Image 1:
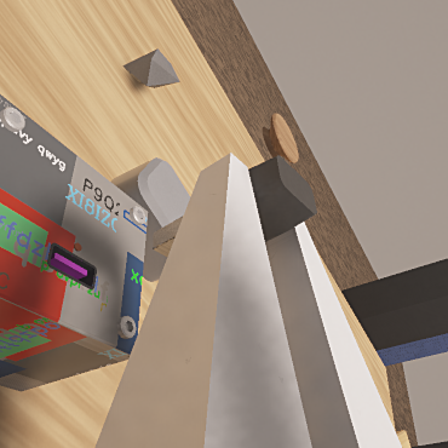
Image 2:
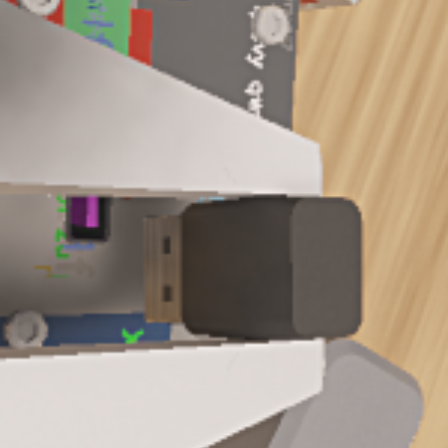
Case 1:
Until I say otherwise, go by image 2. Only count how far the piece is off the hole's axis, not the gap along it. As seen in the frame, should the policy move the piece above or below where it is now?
Above
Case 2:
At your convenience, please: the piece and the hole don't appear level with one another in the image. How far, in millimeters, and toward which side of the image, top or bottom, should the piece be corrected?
Toward the top, 7.6 mm
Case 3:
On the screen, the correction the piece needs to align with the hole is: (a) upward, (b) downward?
(a) upward
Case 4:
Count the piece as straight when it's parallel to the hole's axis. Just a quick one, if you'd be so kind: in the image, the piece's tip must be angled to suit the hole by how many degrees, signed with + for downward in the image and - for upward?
-7°
